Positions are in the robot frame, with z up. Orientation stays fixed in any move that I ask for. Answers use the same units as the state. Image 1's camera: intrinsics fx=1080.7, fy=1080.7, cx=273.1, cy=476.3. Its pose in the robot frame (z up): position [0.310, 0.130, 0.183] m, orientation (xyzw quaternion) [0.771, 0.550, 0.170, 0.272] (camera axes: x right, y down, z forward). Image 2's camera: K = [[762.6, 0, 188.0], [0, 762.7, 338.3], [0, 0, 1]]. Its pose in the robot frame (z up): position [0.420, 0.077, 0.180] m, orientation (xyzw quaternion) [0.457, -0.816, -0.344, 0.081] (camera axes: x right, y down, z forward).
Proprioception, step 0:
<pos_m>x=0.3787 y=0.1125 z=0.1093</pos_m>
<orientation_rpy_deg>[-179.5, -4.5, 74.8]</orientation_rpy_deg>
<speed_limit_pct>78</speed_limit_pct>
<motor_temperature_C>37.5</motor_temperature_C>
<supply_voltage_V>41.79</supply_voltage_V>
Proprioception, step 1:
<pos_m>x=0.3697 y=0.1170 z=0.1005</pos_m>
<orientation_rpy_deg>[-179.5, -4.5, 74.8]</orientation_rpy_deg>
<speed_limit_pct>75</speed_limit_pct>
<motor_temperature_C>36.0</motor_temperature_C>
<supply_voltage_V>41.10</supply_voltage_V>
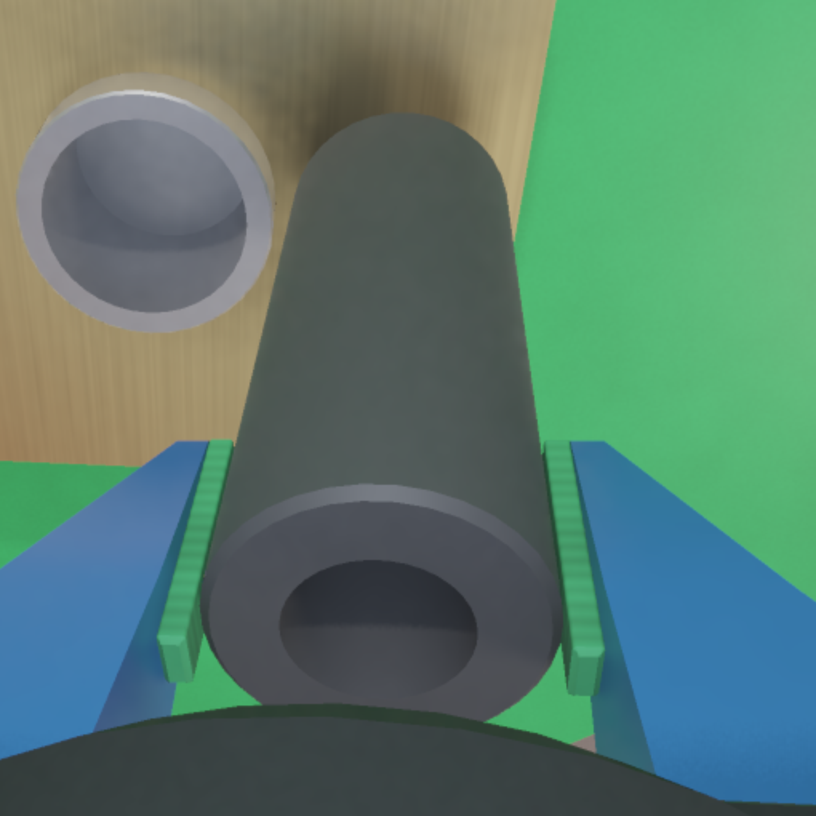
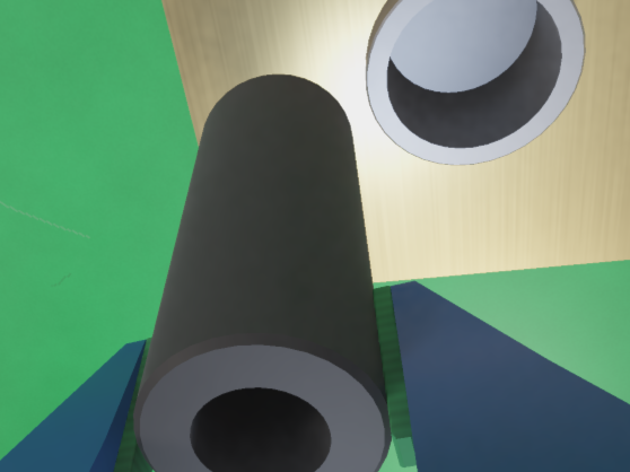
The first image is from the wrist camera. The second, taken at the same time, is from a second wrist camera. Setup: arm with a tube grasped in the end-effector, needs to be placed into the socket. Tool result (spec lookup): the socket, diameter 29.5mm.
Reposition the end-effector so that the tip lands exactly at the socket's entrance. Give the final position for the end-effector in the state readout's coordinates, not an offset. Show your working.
Now at x=0.3697 y=0.1170 z=0.1005
Move by x=-0.0077 y=-0.0351 z=-0.0082
x: 0.3697 - 0.0077 = 0.3620
y: 0.1170 - 0.0351 = 0.0819
z: 0.1005 - 0.0082 = 0.0923
Final answer: x=0.3620 y=0.0819 z=0.0923

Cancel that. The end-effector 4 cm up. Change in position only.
x=0.0000 y=0.0000 z=0.0400
